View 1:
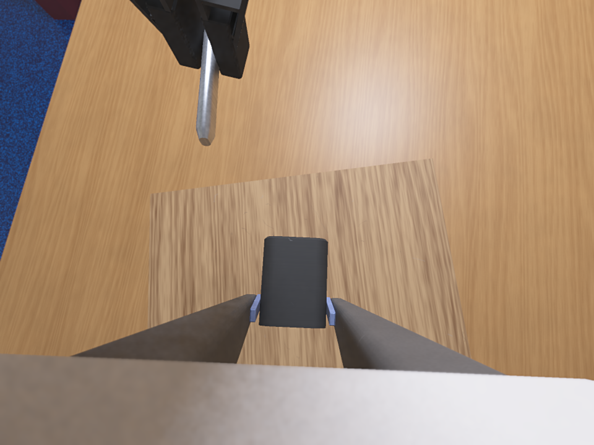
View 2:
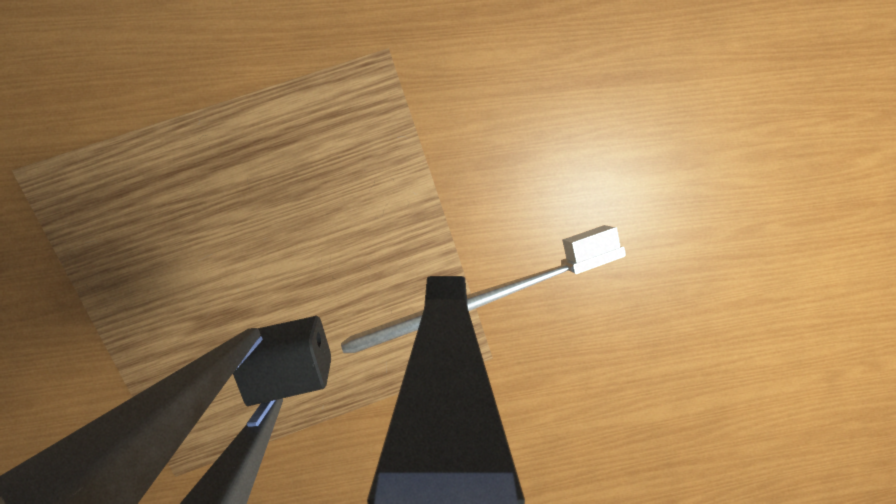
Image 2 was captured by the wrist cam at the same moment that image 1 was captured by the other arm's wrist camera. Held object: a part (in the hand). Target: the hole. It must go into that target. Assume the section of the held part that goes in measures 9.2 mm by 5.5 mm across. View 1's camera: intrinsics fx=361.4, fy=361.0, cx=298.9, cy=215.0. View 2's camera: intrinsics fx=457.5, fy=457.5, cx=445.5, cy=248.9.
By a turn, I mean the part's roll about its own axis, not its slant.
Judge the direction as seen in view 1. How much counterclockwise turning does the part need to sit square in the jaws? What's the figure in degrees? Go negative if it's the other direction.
-12
